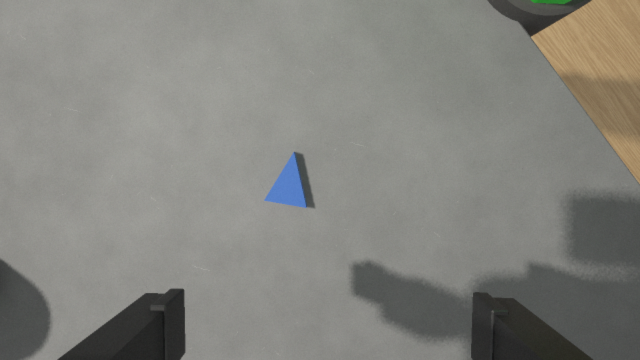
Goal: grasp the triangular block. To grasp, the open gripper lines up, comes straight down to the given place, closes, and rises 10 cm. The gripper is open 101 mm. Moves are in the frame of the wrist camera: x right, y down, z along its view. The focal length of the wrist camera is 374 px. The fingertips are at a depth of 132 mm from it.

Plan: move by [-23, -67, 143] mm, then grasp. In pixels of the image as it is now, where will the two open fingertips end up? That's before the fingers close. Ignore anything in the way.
[224, 156] and [361, 157]

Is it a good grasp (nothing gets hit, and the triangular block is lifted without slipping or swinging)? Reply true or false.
true

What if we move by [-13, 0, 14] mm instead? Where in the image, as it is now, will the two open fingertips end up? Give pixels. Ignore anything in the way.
[163, 307] and [422, 310]

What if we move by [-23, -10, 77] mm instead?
[193, 251] and [373, 252]

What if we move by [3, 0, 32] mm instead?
[219, 293] and [449, 296]

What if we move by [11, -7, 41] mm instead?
[240, 273] and [458, 276]

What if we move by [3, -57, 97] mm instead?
[247, 169] and [412, 170]

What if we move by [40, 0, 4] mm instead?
[297, 317] and [577, 321]

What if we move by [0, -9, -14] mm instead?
[169, 308] and [489, 312]
